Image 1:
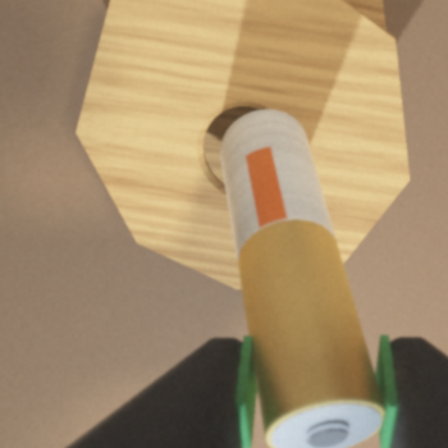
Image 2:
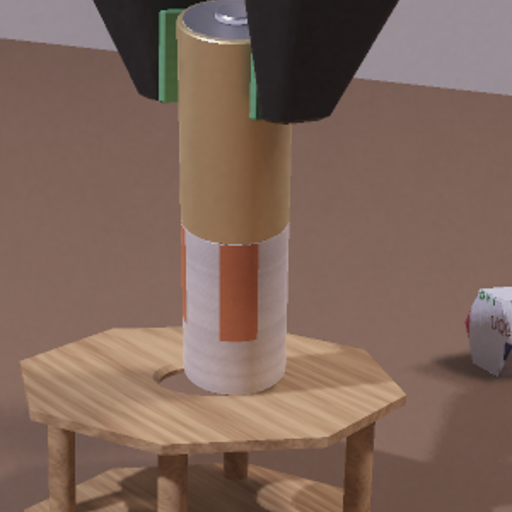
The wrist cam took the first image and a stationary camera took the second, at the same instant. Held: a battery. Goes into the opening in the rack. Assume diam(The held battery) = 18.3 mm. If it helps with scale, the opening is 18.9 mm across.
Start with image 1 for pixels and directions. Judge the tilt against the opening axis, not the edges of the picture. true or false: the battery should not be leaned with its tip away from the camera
false

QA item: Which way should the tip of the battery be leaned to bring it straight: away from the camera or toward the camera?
The tip should be leaned 9° away from the camera.
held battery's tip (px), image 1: x=264, y=150
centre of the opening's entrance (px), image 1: x=246, y=154
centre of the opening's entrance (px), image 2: x=211, y=377

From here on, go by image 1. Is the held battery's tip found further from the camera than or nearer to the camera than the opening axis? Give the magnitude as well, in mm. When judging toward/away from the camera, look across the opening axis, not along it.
nearer, 3 mm

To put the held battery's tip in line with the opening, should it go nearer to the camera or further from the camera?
further
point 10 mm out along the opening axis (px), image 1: x=242, y=177

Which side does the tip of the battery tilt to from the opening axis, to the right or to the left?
left
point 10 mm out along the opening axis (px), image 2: x=212, y=324
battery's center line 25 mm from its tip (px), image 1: x=283, y=237
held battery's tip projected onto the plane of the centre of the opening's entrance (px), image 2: x=234, y=380
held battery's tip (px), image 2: x=234, y=367
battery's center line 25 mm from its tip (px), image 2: x=235, y=245
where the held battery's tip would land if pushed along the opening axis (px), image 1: x=265, y=145

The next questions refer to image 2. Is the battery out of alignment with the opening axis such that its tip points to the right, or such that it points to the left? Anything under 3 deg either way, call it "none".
none

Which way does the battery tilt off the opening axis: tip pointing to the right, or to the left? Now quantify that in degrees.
right, 1 deg
